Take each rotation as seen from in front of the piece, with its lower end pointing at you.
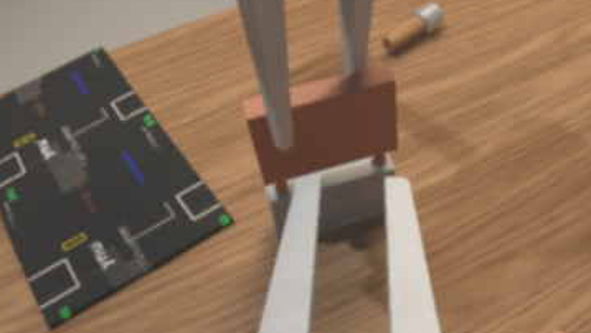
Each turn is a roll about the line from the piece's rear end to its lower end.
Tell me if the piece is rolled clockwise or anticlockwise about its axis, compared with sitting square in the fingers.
Anticlockwise
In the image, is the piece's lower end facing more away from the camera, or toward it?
Away
